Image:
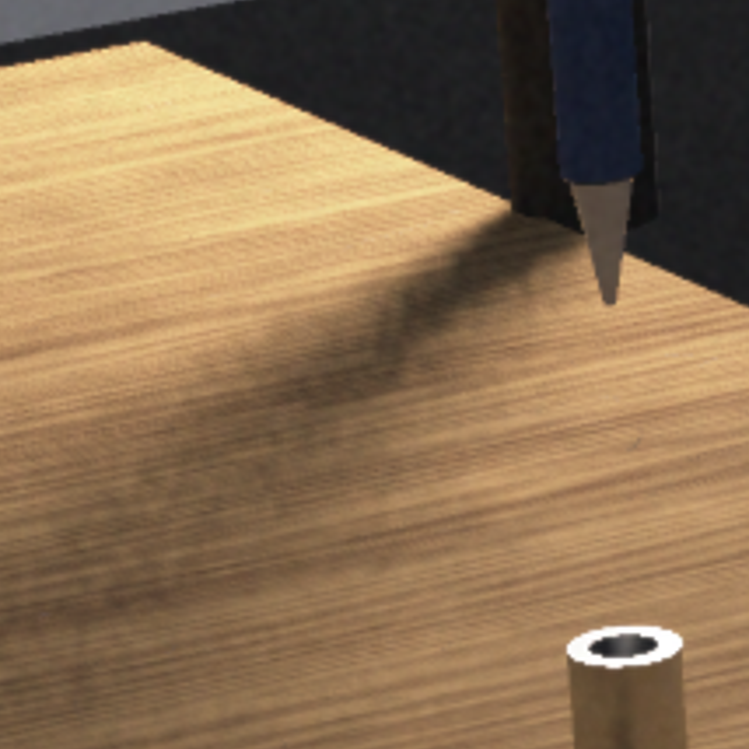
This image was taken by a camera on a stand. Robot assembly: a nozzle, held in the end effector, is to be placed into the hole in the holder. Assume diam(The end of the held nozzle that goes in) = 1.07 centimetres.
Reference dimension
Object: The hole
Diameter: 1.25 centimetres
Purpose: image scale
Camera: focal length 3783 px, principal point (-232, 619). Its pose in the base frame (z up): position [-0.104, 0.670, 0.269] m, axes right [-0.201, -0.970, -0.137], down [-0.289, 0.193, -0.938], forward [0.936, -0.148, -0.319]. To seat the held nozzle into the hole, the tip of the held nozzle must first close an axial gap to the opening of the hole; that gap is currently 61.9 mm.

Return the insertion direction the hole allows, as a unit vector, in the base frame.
[0.00, 0.00, -1.00]
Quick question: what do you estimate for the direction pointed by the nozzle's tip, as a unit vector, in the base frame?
[0.00, 0.00, -1.00]
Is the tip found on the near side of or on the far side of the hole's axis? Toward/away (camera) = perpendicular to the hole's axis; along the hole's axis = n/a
Far side
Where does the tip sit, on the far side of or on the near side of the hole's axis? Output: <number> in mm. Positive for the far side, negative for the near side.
+3.1
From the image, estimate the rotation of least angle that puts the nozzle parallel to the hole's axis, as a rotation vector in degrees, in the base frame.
[0, 0, 0]
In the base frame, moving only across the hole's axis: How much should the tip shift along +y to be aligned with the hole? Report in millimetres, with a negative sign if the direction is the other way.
+2.8
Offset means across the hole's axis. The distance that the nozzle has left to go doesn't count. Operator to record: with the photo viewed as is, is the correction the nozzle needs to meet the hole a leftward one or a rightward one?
Leftward
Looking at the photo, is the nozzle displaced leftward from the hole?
No
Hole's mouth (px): (623, 646)
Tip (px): (610, 304)
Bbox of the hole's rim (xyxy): [587, 633, 659, 658]
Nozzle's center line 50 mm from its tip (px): (590, 19)
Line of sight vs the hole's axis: 70°
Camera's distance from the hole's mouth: 68.9 cm
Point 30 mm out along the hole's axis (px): (612, 485)
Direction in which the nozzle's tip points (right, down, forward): [0.14, 0.94, 0.32]
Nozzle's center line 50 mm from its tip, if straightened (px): (590, 19)
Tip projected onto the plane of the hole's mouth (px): (633, 639)
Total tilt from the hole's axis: 0°
